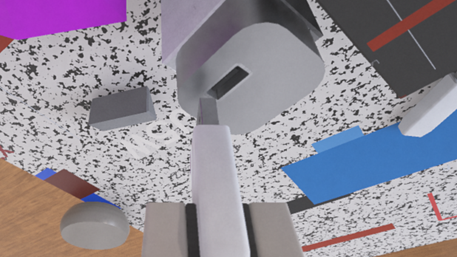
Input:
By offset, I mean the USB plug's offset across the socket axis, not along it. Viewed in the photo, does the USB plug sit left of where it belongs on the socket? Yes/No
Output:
Yes
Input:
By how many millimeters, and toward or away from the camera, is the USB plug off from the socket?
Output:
4.4 mm away from the camera.
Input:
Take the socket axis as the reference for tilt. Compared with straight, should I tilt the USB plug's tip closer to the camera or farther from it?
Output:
Closer to the camera.
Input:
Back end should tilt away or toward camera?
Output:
away
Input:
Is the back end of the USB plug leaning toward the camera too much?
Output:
Yes
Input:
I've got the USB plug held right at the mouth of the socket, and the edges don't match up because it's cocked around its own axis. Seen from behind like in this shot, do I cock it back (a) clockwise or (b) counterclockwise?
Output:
a
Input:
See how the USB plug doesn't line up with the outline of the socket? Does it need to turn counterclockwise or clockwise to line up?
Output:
clockwise
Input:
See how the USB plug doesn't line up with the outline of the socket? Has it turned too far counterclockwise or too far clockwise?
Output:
counterclockwise
